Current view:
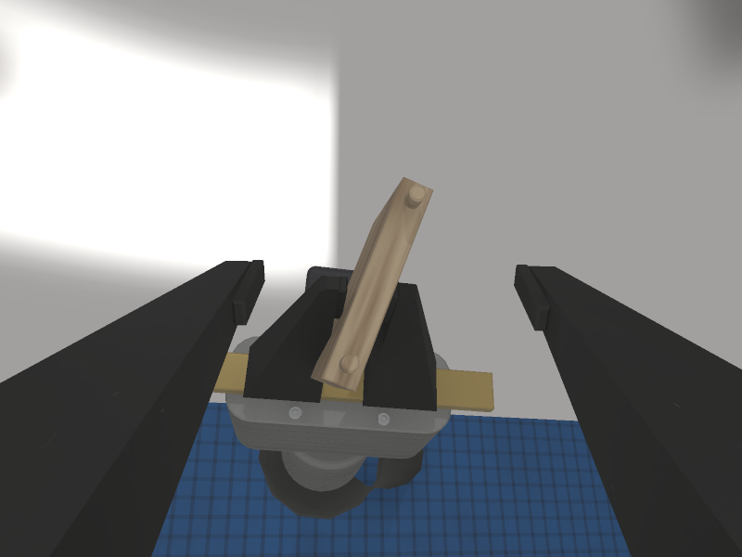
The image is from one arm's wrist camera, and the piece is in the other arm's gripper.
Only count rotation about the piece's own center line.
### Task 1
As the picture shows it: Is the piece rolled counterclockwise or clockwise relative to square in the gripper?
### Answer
clockwise
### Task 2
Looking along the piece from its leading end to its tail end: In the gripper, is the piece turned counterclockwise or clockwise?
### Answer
clockwise
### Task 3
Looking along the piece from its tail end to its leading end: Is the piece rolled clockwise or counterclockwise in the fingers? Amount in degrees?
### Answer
17° counterclockwise
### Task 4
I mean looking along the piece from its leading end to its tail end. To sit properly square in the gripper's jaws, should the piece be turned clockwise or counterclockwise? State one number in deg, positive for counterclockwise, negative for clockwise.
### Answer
17
